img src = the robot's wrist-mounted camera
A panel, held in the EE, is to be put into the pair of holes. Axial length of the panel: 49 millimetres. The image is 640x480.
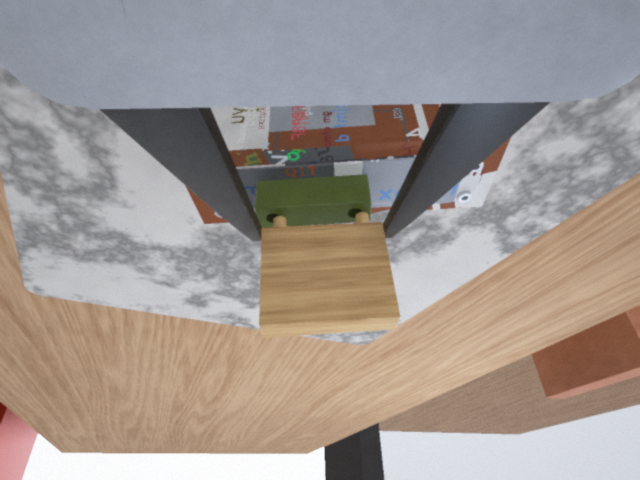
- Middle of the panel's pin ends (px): [321, 216]
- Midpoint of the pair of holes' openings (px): [314, 215]
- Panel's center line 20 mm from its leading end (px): [324, 257]
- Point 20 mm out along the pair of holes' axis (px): [315, 255]
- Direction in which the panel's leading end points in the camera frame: [-0.07, -0.82, 0.57]

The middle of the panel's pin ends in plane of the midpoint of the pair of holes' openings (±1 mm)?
Yes
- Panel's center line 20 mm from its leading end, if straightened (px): [322, 257]
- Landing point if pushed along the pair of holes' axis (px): [320, 215]

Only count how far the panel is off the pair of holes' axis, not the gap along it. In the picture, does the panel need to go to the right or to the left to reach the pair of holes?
It needs to go to the left.

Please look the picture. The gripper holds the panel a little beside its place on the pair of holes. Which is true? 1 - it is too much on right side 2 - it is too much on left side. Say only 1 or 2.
1

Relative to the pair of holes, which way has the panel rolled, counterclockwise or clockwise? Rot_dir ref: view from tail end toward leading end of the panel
Clockwise

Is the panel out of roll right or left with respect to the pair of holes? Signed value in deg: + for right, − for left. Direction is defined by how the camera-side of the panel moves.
4
